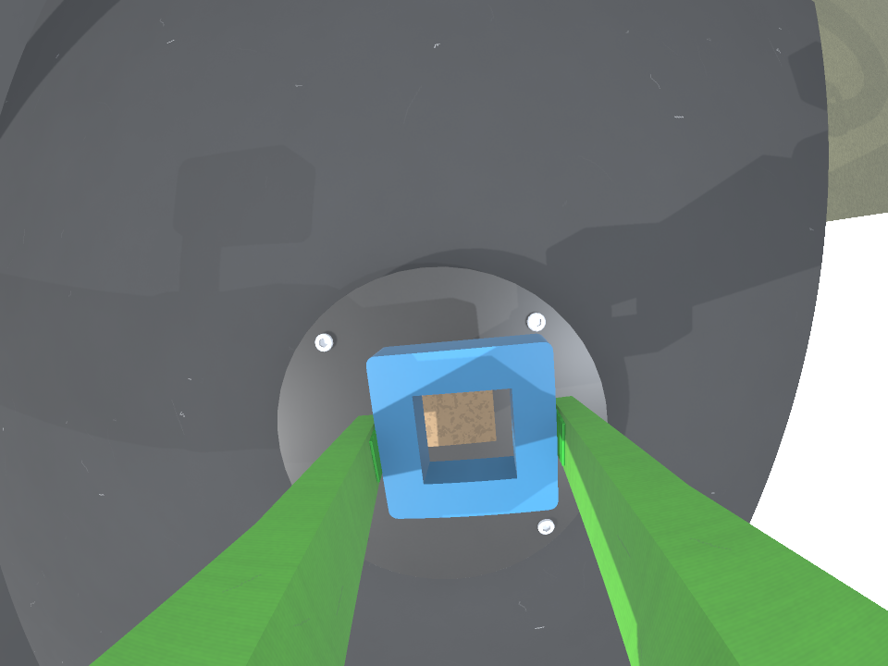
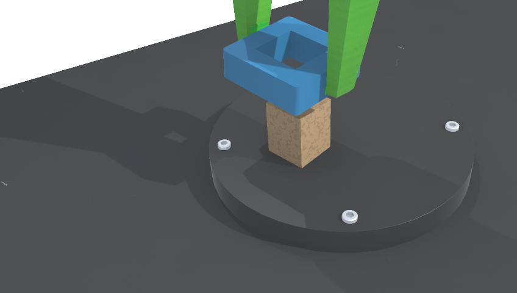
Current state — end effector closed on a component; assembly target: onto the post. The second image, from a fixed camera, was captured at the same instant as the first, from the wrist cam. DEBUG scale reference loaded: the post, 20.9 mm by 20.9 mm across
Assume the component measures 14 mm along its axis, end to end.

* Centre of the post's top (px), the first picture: (458, 411)
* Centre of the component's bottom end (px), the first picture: (468, 419)
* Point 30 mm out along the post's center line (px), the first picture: (458, 446)
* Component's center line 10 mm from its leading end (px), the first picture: (466, 433)
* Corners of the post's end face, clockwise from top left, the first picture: (420, 380), (491, 373), (496, 440), (427, 446)
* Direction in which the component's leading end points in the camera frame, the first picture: [0.09, -0.14, 0.99]
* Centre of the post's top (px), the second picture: (298, 101)
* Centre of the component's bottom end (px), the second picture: (291, 76)
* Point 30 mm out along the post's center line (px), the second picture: (296, 42)
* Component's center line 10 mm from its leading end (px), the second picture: (292, 56)
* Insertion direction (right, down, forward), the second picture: [0.06, 0.79, 0.61]
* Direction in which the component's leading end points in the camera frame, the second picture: [-0.01, 0.78, 0.63]
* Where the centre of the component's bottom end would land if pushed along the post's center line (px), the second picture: (292, 99)
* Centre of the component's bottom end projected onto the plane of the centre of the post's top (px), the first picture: (467, 407)

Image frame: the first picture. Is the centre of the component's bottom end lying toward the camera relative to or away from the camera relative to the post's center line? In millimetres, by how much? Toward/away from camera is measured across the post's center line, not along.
Toward, 1.1 mm

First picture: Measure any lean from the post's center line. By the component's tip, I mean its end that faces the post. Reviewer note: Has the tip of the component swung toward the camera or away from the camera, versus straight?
The tip has swung 2° toward the camera.

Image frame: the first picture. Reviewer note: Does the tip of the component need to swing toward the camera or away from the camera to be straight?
The tip needs to swing 2° away from the camera.

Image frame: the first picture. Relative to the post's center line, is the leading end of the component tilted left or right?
Right

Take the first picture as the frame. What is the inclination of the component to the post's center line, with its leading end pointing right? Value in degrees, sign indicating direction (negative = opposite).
3

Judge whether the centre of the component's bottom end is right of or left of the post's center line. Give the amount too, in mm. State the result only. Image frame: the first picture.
Right, 2.5 mm

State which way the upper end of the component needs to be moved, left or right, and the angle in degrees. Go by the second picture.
Left, 4 degrees

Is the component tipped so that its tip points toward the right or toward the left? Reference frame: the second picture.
Its tip points toward the left.
